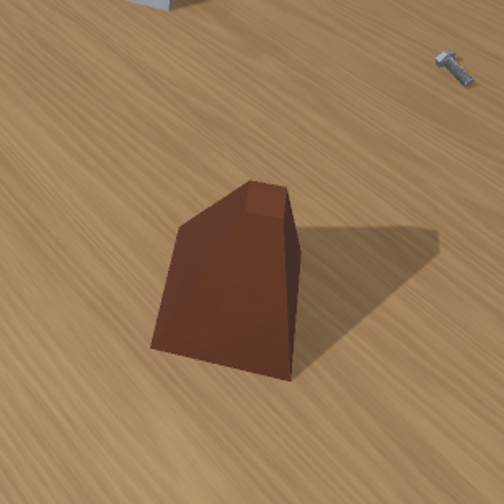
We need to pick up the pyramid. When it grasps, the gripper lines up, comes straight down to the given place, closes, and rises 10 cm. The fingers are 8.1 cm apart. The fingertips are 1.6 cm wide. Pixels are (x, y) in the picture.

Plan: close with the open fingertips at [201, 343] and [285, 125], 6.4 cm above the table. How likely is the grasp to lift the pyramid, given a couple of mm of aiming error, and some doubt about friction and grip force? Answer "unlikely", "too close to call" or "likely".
likely
